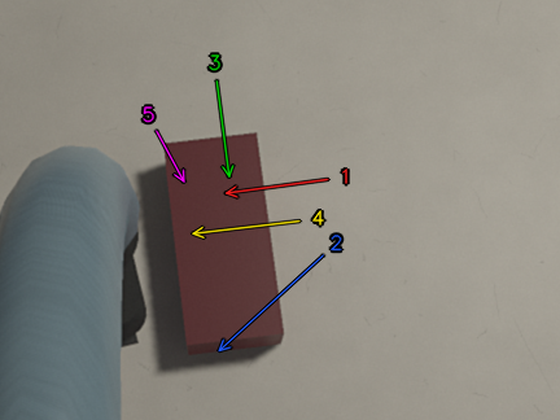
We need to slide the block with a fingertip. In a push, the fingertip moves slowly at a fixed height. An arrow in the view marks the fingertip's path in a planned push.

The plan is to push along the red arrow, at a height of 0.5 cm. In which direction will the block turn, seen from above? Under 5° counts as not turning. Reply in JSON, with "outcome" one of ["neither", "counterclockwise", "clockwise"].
{"outcome": "counterclockwise"}
